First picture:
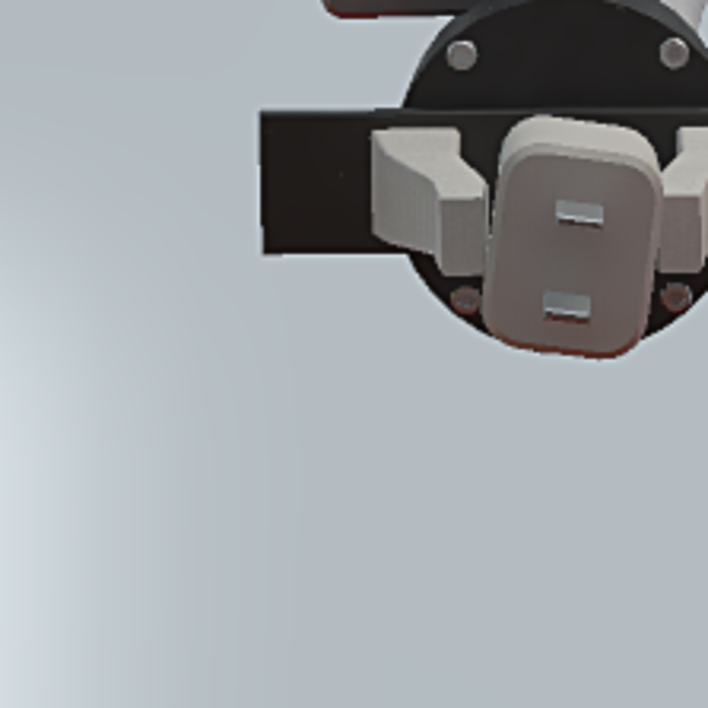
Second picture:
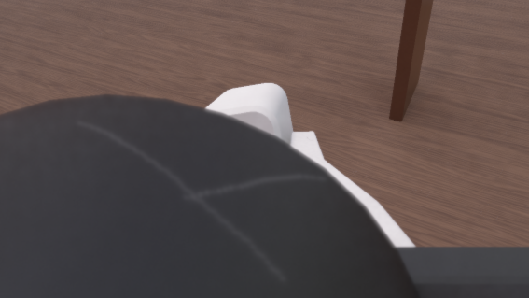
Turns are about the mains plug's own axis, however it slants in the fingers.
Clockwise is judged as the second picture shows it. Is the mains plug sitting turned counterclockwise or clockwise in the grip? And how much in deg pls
9 degrees counterclockwise
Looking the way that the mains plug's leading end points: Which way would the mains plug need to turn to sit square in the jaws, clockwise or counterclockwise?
Clockwise
